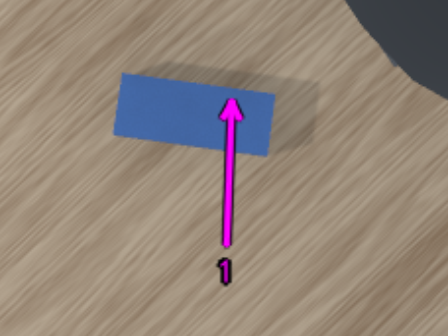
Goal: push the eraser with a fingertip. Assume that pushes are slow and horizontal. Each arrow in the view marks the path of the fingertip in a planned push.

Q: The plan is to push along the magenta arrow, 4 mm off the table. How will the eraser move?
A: It slides, and turns counterclockwise by about 45° (seen from above).
